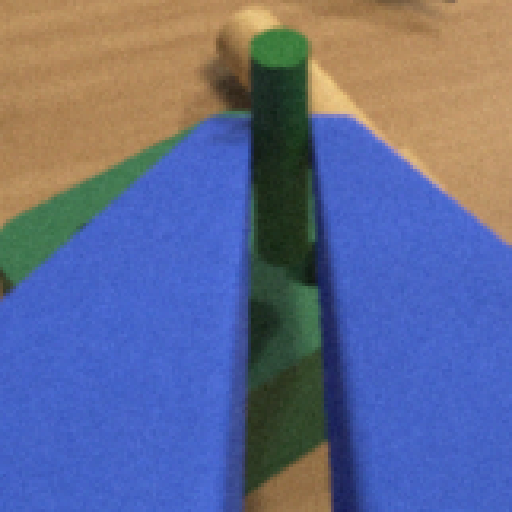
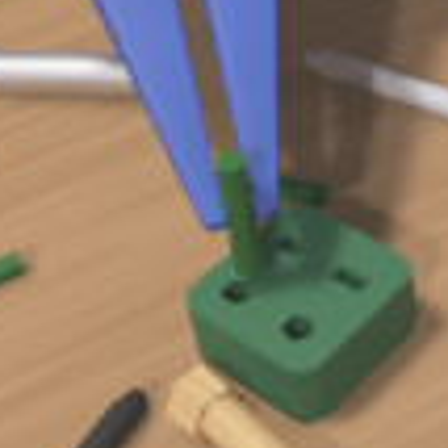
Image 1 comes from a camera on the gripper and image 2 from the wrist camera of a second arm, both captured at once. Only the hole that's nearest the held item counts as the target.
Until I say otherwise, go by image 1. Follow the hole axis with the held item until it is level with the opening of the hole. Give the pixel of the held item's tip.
[283, 277]

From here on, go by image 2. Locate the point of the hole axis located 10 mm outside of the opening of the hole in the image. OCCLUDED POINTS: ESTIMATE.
[232, 263]

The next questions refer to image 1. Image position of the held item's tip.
[282, 245]

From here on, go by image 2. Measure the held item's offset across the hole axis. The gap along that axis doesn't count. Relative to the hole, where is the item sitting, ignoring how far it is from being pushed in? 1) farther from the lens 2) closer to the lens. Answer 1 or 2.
1

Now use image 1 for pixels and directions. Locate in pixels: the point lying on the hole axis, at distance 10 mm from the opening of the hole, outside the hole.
[313, 211]

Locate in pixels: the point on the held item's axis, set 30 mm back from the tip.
[279, 71]

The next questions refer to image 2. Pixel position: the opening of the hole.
[237, 291]

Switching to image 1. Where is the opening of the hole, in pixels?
[313, 264]

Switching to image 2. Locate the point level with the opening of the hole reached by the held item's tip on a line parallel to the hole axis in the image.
[252, 281]

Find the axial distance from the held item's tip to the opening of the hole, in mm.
6.1 mm

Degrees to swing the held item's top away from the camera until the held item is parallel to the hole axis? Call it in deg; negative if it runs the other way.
0

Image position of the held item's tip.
[249, 264]
